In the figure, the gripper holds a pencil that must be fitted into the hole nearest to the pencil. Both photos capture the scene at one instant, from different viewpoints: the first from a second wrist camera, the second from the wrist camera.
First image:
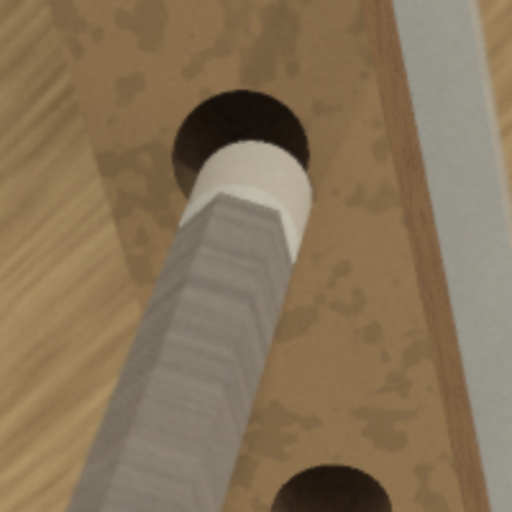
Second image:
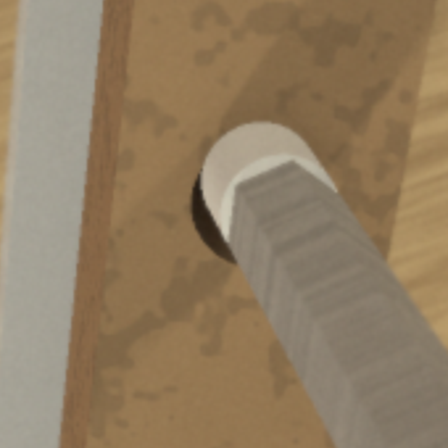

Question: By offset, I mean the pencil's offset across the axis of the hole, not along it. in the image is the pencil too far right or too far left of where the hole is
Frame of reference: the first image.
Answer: too far right
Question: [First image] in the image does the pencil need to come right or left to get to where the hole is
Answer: left
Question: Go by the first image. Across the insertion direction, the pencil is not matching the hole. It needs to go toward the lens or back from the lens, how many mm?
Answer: Toward the lens, 2 mm.
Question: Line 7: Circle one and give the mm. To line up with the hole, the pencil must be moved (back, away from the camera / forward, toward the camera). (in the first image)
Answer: Forward, toward the camera, 2 mm
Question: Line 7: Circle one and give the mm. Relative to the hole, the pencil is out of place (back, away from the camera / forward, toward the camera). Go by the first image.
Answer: Back, away from the camera, 2 mm
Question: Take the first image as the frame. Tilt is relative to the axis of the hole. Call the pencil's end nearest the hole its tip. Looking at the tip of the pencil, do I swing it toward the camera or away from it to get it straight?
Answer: Away
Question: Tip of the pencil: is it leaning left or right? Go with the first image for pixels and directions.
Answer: Right.
